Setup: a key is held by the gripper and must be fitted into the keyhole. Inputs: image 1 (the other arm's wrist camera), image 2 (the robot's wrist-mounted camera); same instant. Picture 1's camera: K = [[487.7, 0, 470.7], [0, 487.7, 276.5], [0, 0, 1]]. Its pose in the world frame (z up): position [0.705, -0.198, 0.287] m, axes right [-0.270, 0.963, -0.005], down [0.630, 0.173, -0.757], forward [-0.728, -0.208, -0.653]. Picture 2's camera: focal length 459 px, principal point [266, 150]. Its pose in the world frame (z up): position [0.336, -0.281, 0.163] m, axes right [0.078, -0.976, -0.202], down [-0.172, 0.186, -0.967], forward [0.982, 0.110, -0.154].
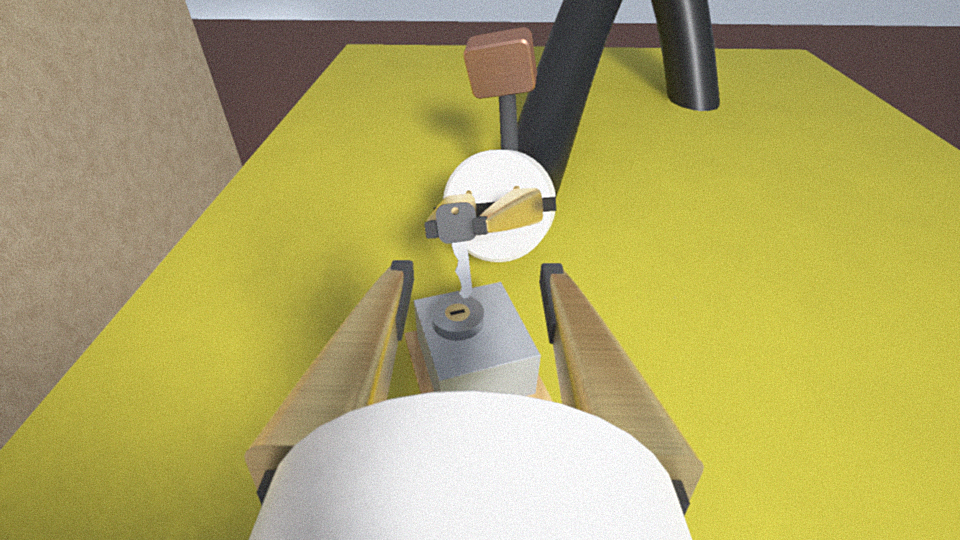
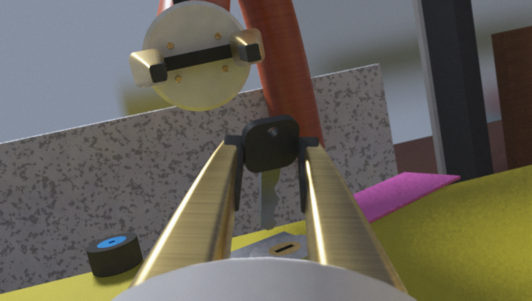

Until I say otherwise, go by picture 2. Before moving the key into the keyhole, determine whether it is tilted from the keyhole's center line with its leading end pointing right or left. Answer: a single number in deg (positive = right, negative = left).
-10

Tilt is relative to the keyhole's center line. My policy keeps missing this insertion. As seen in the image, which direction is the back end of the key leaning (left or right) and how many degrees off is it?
Right, 10 degrees

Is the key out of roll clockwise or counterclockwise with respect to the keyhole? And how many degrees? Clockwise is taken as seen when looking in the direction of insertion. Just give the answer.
10 degrees clockwise

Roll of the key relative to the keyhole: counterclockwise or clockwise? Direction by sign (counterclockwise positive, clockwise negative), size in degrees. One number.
-10

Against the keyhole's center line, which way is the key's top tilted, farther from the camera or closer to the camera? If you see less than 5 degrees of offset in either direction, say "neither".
closer

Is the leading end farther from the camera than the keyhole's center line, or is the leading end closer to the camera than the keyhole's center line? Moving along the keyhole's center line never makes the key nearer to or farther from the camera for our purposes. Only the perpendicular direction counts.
closer

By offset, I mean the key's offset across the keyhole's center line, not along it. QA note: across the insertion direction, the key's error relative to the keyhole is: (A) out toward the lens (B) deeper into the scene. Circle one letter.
A

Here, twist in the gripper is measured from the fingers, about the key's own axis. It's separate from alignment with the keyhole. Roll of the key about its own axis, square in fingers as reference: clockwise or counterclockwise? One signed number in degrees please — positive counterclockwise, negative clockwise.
22

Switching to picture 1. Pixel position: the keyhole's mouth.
[457, 312]

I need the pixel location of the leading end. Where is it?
[465, 297]

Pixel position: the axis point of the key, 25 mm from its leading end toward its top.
[460, 253]

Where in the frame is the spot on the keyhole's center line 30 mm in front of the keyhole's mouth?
[456, 271]

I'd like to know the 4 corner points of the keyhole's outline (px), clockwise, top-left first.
[449, 312], [464, 308], [465, 312], [450, 315]

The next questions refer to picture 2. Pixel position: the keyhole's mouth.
[284, 248]

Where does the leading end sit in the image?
[269, 227]

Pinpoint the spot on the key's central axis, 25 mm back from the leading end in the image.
[270, 180]

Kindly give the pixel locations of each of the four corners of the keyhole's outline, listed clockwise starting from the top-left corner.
[273, 251], [291, 244], [295, 245], [277, 253]

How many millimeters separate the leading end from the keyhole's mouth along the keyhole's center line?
10.7 mm

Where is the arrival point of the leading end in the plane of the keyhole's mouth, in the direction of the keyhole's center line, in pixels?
[274, 251]

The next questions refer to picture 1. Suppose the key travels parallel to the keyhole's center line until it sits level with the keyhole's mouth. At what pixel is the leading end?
[465, 311]

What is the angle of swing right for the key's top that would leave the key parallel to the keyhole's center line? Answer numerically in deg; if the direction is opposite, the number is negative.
5

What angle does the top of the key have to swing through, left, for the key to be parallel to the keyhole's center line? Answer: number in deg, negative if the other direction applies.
-5
